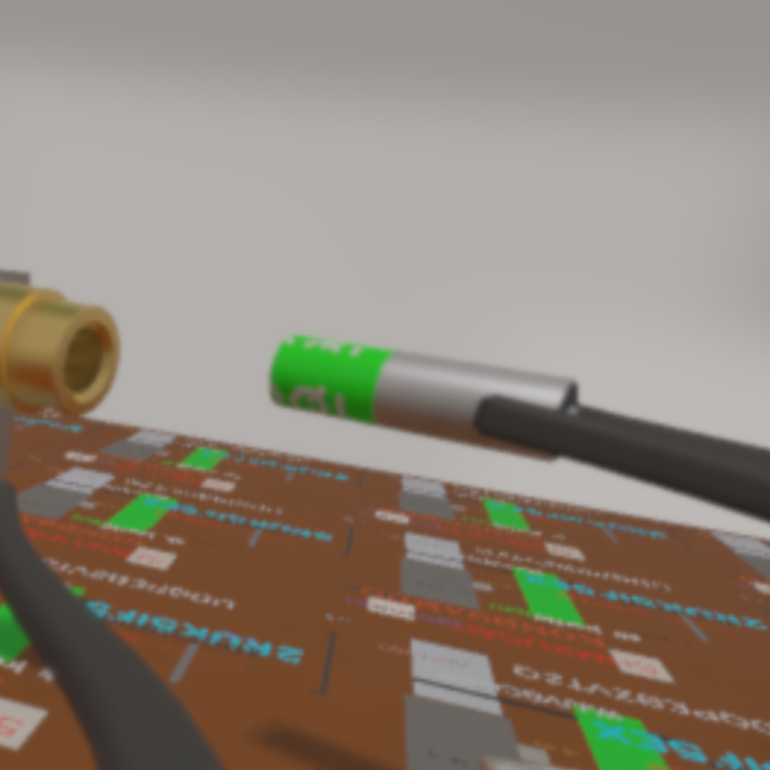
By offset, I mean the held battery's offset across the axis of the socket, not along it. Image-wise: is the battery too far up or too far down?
Too far up

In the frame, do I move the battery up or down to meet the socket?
down

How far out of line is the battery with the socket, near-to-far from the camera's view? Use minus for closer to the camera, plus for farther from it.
+2.3 mm
